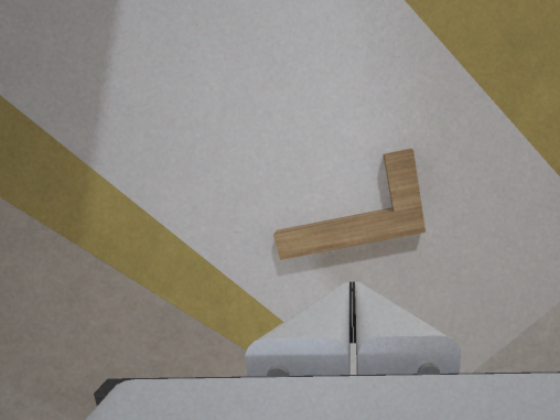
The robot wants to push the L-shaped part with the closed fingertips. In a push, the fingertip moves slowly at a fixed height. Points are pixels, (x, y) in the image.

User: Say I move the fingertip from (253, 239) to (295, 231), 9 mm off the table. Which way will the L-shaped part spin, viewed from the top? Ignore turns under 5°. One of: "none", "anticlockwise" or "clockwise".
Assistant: none
